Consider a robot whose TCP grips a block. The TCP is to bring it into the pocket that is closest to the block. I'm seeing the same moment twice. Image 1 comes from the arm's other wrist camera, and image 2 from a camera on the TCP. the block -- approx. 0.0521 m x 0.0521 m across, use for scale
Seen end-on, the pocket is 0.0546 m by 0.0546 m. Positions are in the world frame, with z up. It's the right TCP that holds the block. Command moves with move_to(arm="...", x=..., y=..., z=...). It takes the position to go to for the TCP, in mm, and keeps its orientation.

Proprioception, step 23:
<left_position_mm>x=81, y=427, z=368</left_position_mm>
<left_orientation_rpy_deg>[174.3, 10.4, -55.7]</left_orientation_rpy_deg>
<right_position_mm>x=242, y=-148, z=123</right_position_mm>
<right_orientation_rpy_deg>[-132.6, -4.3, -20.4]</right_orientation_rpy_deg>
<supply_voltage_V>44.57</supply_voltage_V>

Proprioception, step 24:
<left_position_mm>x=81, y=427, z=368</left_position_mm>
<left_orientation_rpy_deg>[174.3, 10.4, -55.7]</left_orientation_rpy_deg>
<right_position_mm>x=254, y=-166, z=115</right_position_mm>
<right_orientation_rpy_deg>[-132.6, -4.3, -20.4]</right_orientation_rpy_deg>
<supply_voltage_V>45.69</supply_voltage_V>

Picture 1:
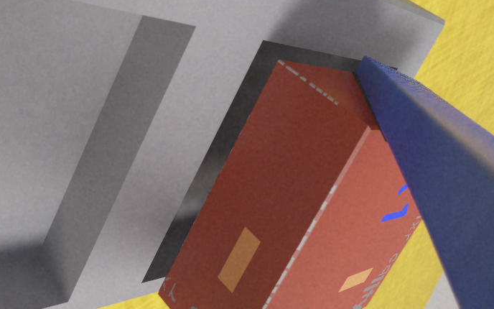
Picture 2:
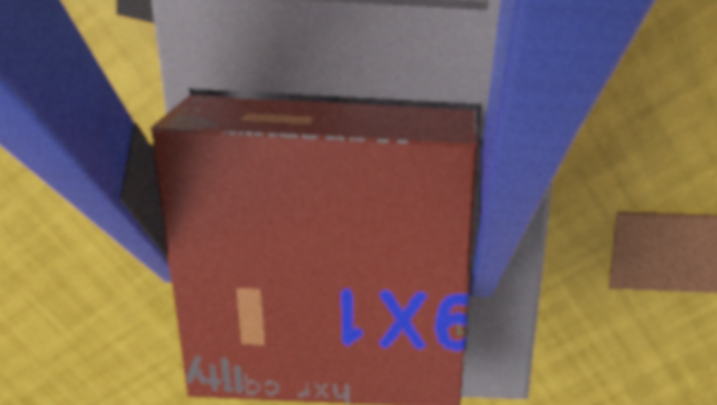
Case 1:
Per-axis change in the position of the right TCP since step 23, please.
x=12, y=-18, z=-8
